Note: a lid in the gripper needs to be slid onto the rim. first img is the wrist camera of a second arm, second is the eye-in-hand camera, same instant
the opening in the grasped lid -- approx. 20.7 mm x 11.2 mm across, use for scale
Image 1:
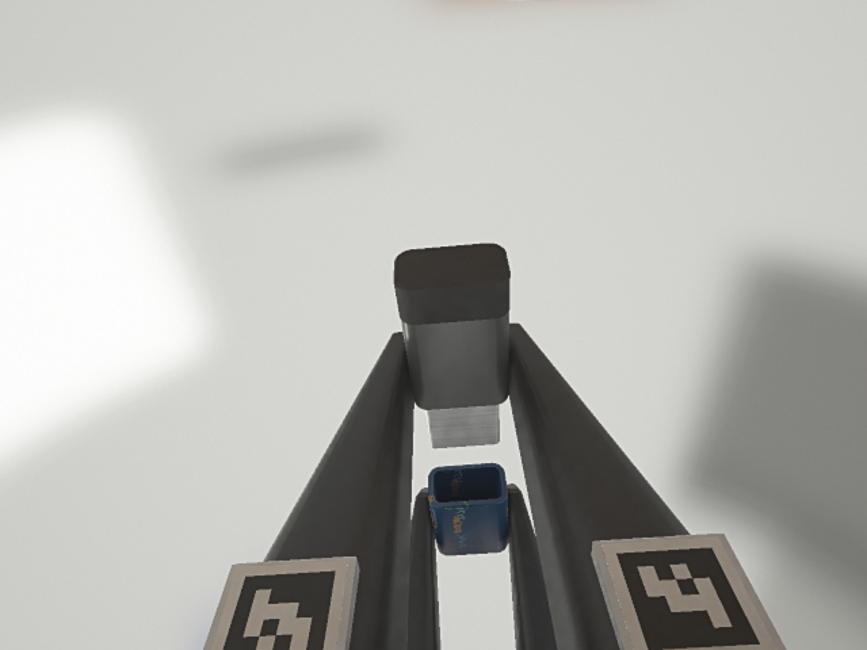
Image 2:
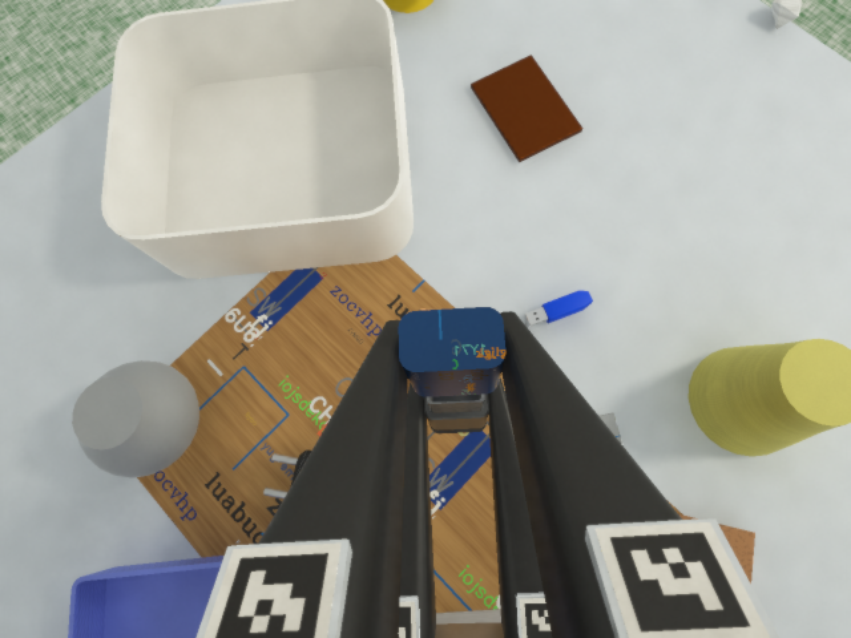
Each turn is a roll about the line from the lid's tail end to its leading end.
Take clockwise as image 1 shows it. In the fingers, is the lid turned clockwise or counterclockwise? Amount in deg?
Counterclockwise, 1°
